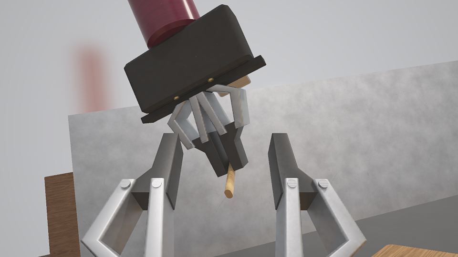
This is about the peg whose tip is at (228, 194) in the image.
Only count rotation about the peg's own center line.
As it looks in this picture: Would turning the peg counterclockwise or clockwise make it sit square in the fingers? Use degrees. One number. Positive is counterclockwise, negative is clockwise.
0.0
